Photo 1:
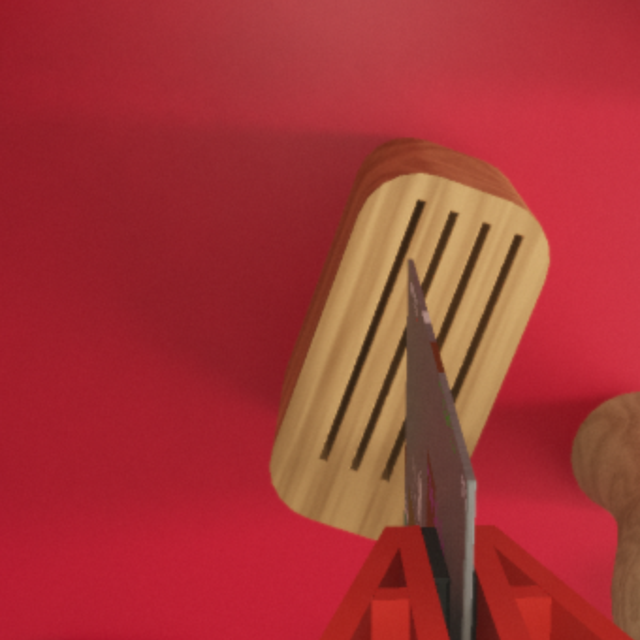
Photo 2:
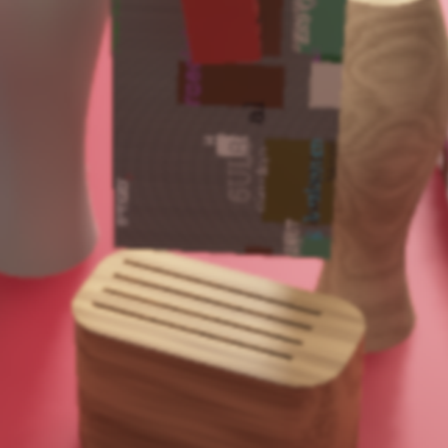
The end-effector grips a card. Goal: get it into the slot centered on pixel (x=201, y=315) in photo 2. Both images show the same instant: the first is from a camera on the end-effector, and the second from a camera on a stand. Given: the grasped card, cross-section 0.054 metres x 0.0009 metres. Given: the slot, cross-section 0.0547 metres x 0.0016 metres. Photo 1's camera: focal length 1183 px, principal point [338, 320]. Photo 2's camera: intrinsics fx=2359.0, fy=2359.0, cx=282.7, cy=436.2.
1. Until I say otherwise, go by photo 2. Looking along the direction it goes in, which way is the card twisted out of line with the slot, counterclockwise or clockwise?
It's twisted 19.7° counterclockwise out of line.
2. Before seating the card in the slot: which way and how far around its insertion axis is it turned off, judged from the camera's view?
counterclockwise 19.7°
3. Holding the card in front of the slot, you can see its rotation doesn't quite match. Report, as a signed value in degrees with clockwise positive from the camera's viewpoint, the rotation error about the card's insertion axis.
-19.7 degrees
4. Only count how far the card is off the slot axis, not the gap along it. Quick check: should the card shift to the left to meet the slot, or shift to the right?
It should shift to the left.
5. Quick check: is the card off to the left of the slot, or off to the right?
It's off to the right.
